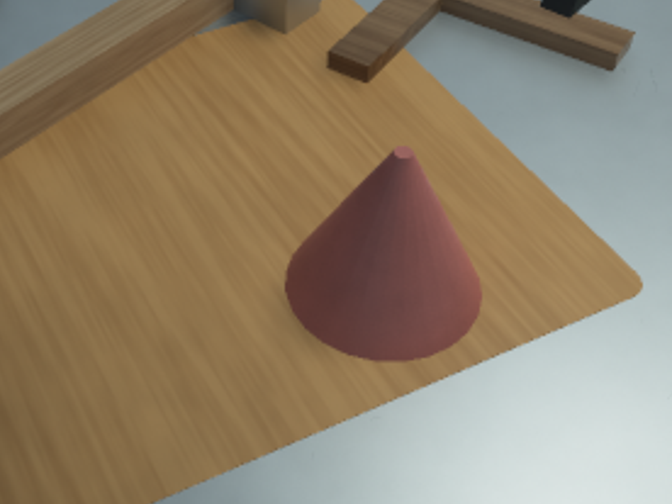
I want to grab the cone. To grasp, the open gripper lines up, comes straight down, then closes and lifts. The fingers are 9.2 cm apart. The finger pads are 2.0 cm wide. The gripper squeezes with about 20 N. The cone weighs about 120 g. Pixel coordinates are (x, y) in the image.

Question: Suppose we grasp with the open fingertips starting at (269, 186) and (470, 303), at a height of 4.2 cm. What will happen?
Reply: It slips out of the fingers as they lift.
